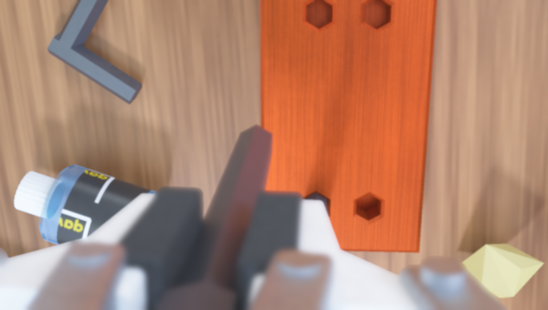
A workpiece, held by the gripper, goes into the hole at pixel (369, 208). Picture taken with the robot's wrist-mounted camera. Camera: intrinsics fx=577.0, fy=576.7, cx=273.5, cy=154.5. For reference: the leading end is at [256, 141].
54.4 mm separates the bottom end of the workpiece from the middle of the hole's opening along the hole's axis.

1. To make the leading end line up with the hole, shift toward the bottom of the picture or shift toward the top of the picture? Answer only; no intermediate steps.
Down
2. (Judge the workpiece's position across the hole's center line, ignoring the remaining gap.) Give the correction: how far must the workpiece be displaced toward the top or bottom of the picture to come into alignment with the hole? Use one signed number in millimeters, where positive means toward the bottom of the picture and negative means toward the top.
+37 mm
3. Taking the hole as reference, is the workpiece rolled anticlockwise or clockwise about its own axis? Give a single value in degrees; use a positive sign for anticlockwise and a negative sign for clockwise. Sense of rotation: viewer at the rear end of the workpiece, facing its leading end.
-1
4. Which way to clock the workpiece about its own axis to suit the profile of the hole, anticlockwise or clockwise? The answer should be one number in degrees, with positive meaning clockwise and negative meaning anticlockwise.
-1
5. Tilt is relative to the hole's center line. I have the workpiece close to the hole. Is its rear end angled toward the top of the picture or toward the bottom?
Bottom
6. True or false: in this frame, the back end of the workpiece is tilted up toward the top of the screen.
False
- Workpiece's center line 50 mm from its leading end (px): [233, 218]
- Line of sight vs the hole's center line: 21 degrees
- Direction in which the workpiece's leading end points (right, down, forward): [0.05, -0.28, 0.96]
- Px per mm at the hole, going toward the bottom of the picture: 2.7
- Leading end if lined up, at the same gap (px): [391, 278]
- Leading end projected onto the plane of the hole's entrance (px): [269, 105]
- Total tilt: 2 degrees
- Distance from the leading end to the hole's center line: 51 mm
